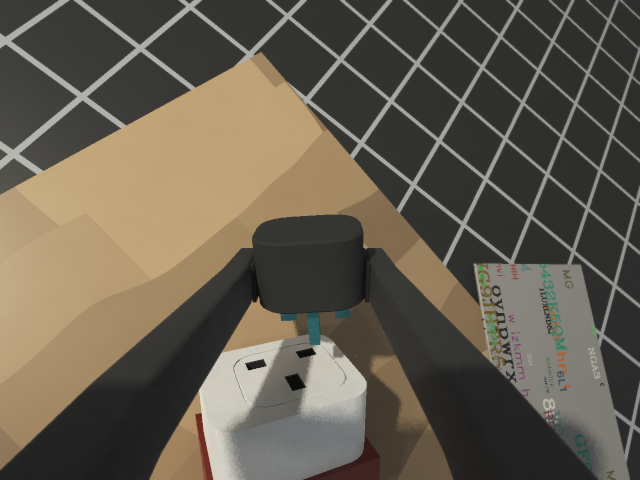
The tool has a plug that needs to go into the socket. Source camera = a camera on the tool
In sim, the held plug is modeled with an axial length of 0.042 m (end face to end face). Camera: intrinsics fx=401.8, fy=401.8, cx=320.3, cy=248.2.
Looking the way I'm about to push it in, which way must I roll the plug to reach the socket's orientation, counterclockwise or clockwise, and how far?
Counterclockwise, 23.0°.
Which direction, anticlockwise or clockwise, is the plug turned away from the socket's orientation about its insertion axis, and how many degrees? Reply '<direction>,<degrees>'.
clockwise,23.0
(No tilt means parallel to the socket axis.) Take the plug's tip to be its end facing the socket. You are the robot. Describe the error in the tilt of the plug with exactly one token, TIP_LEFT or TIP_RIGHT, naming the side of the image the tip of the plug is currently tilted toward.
TIP_RIGHT
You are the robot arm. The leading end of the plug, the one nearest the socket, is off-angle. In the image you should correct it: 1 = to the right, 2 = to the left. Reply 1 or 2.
2
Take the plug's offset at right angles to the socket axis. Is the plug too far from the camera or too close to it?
Too far from the camera, by 1 mm.
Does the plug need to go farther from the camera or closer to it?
Closer to the camera, by 1 mm.
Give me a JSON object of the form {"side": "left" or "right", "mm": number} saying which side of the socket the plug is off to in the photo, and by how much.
{"side": "right", "mm": 11}
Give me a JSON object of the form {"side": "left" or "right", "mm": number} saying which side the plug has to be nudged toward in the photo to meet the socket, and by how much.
{"side": "left", "mm": 11}
